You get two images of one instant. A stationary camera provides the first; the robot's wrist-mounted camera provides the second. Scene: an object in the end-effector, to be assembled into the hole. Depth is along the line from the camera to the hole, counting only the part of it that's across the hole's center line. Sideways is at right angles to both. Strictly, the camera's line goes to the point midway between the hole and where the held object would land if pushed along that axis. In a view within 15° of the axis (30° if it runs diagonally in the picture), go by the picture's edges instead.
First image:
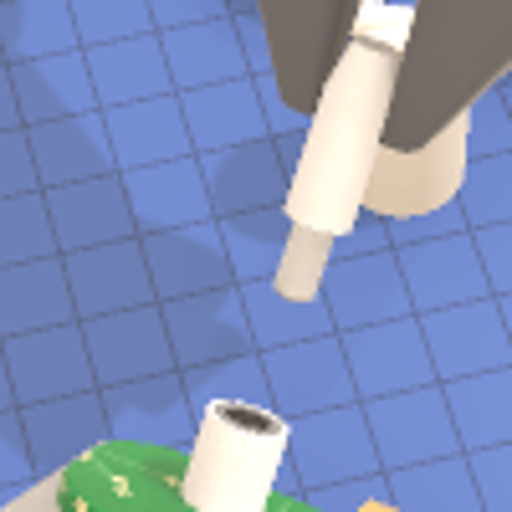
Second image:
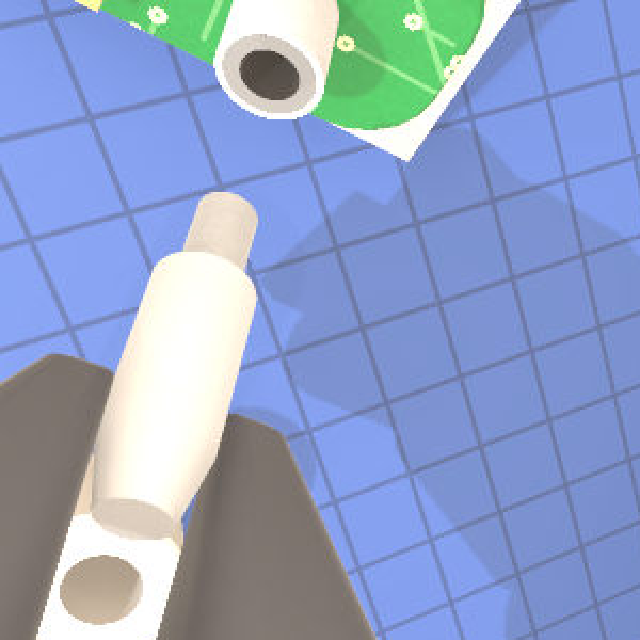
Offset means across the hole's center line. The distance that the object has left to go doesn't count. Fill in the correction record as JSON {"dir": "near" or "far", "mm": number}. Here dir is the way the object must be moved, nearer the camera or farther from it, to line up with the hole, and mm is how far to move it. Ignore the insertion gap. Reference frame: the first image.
{"dir": "near", "mm": 3.7}

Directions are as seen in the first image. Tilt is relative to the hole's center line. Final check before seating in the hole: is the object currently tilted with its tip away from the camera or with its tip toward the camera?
It is tilted with its tip 3° away from the camera.

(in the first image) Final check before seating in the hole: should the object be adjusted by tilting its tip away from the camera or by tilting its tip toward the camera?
It should be adjusted by tilting its tip 3° toward the camera.

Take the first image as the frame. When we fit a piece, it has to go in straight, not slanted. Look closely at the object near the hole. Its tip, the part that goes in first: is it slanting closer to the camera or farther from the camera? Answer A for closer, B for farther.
B
